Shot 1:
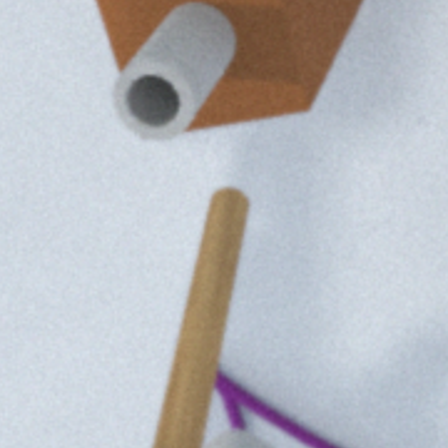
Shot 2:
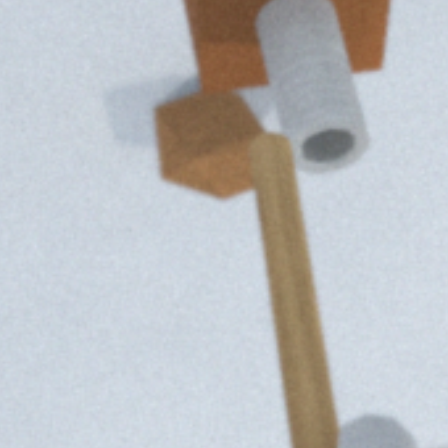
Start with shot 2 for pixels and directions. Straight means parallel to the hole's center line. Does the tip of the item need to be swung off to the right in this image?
No.

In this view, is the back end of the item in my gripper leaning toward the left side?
Yes

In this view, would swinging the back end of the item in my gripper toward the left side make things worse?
Yes

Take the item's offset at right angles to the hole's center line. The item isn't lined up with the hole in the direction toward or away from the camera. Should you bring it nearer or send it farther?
Farther

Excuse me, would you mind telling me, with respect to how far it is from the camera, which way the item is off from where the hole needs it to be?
Too near the camera

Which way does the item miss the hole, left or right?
left

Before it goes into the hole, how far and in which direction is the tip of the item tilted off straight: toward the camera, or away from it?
10° away from the camera
